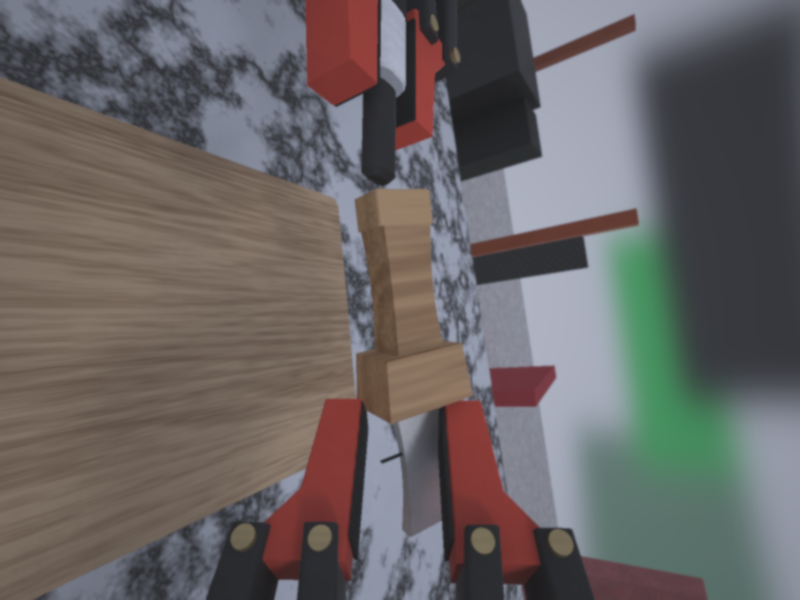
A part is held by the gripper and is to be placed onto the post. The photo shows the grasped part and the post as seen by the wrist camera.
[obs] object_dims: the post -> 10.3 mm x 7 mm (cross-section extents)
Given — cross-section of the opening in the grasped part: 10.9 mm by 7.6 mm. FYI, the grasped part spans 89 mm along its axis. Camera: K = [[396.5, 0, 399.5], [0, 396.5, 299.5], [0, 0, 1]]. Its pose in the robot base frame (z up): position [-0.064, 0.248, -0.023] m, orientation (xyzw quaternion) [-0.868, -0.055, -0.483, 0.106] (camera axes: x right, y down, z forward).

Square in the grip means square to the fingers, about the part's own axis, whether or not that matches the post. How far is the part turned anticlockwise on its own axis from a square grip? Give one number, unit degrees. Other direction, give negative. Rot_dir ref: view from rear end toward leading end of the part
-33
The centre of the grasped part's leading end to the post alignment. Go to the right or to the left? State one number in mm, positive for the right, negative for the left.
-3.4
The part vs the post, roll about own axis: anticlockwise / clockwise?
anticlockwise
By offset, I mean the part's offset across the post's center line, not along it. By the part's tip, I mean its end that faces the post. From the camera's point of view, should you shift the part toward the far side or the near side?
The far side
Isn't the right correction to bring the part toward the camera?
No
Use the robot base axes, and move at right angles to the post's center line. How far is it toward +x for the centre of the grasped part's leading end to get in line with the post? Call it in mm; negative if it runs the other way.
+0.2
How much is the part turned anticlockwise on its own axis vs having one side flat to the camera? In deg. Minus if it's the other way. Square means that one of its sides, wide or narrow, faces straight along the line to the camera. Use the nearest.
-32
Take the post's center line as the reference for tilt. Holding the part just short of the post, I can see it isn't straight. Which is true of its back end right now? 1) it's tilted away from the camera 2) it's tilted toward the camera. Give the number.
1
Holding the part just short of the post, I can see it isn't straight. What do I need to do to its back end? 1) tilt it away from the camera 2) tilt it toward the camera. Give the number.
2
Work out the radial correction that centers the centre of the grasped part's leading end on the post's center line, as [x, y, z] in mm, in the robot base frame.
[0.2, 0.2, -4.3]
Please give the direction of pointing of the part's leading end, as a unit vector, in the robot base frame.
[-0.32, 0.94, 0.08]
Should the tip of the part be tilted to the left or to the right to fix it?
The tip should be tilted to the right.
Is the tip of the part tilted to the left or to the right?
The tip is tilted to the left.
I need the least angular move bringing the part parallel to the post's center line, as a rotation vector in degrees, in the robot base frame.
[-2, 1, -16]
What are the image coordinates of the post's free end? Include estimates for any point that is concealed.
(378, 180)
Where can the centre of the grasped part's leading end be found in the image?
(391, 194)
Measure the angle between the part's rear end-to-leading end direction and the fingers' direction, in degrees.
53
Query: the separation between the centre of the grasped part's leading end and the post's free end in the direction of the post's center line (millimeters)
5.0
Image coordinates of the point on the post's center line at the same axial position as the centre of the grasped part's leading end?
(378, 198)
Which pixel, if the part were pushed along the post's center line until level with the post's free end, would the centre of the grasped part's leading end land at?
(391, 176)
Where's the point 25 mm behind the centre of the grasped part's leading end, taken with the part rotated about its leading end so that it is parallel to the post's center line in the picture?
(390, 290)
